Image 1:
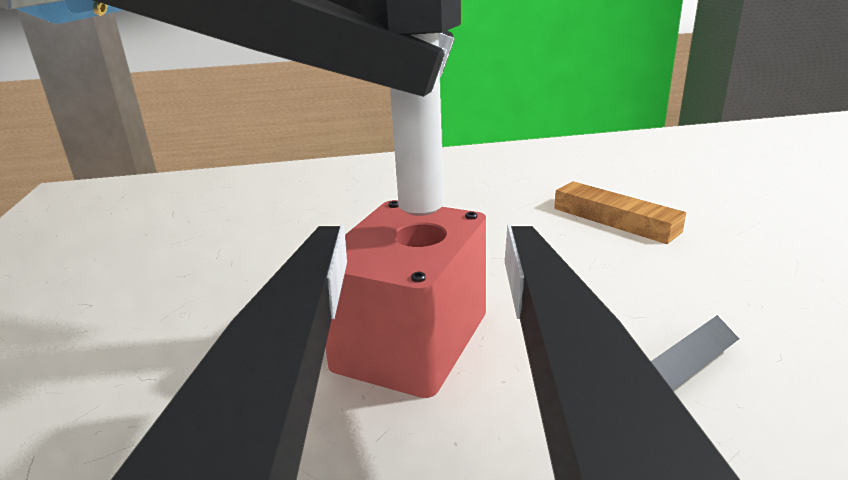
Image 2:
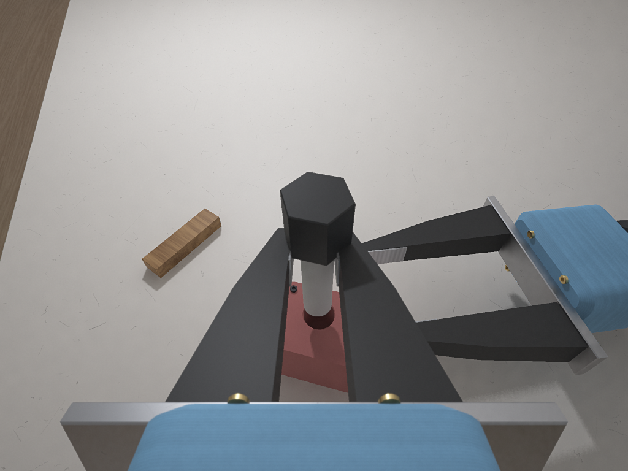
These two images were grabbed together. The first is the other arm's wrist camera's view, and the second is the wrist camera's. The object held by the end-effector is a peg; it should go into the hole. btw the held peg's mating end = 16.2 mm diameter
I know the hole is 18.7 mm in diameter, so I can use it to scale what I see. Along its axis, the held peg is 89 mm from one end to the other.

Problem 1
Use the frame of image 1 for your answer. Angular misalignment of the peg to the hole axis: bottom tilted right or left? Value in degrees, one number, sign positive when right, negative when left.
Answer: 0.1
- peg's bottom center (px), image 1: (421, 208)
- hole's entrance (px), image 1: (420, 234)
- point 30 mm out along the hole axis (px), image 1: (415, 156)
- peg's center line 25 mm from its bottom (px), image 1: (417, 141)
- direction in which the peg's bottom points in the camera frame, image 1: [0.04, 0.89, 0.46]
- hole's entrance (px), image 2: (319, 314)
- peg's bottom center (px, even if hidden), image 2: (317, 305)
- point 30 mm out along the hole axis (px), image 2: (319, 288)
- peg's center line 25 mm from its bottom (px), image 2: (317, 282)
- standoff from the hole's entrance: 9.9 mm
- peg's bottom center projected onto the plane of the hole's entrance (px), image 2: (317, 313)
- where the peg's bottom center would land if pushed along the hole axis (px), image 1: (422, 233)
